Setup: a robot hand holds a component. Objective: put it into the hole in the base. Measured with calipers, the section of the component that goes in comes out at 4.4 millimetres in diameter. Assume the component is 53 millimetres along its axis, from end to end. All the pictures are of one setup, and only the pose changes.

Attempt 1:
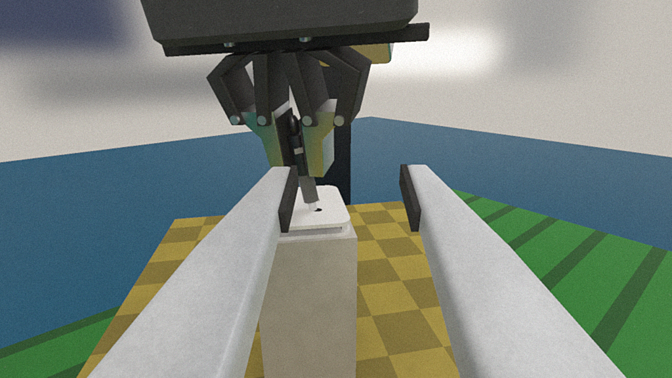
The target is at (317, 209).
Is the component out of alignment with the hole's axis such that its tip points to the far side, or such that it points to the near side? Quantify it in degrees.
Far side, 2°
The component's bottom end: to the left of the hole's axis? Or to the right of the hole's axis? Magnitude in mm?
Left, 2.3 mm
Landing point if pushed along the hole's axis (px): (313, 210)

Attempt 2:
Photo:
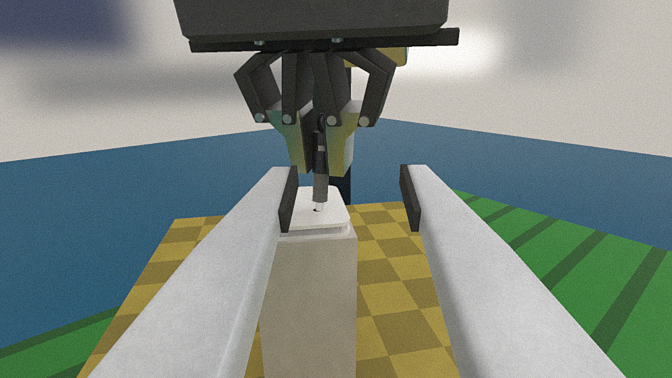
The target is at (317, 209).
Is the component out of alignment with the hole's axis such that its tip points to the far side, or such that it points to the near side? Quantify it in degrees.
Near side, 1°
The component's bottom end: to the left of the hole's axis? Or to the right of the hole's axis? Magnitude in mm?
Right, 1.1 mm
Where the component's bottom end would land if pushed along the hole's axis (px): (319, 210)

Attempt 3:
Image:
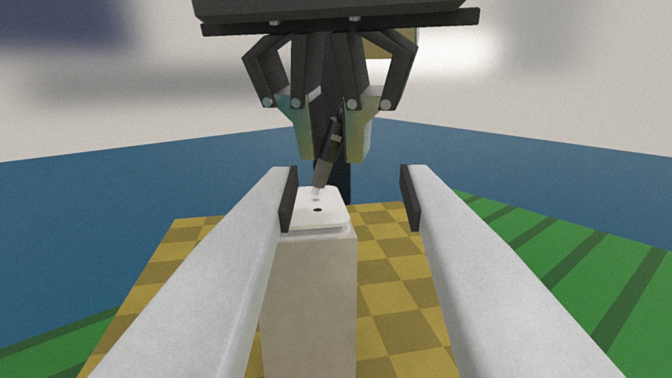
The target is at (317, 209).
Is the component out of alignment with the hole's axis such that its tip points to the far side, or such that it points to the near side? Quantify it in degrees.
Far side, 8°
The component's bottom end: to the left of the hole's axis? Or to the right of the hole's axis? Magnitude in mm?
Left, 1.5 mm
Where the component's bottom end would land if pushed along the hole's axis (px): (315, 208)

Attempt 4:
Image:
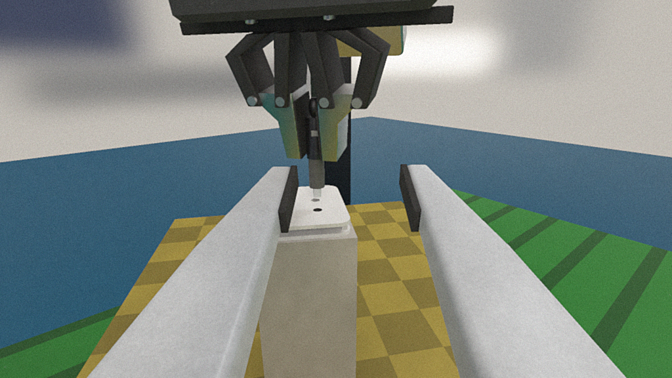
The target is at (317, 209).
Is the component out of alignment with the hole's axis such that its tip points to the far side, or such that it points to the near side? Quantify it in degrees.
0°
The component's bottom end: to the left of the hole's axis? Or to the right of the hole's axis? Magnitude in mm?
0.0 mm
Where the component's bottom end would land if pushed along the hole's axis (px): (317, 209)

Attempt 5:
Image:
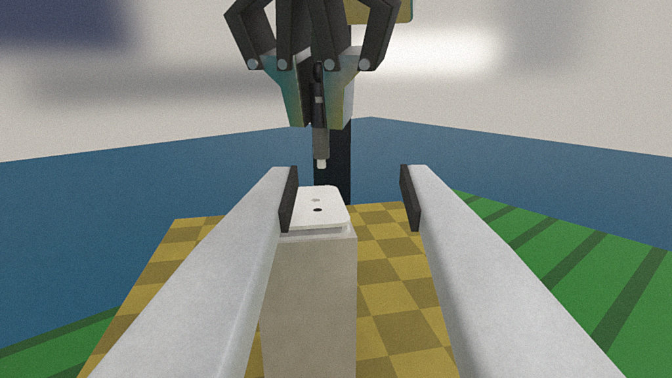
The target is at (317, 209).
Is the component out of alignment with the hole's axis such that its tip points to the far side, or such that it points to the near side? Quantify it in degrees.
Far side, 3°
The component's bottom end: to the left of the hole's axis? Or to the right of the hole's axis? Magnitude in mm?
Right, 2.7 mm
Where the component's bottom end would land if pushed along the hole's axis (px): (322, 211)

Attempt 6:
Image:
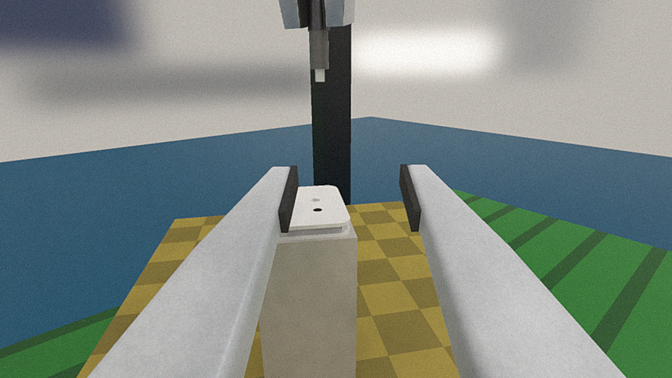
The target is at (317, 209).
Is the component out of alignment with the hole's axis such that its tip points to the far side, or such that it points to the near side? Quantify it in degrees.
Near side, 1°
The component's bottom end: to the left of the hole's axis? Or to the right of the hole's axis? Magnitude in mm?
Right, 2.9 mm
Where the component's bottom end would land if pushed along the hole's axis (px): (323, 215)

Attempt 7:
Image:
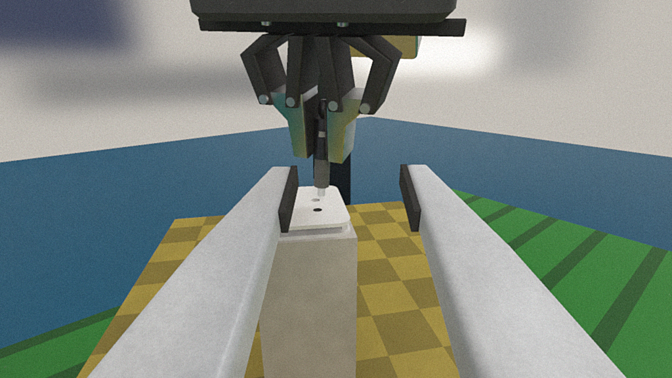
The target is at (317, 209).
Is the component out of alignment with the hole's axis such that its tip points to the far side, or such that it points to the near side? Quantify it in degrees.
Far side, 1°
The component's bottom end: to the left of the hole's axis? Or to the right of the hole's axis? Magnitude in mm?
Right, 2.2 mm
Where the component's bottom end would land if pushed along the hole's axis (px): (321, 206)

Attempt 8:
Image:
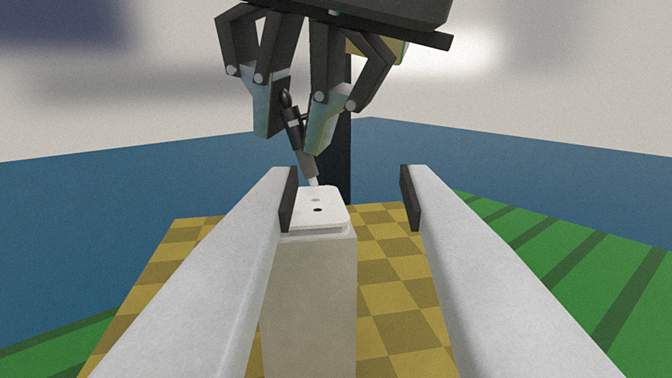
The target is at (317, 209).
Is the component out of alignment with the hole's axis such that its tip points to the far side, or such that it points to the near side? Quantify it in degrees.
Near side, 3°
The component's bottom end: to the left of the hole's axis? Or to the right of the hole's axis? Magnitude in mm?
Left, 1.3 mm
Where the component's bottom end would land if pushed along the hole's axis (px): (315, 209)
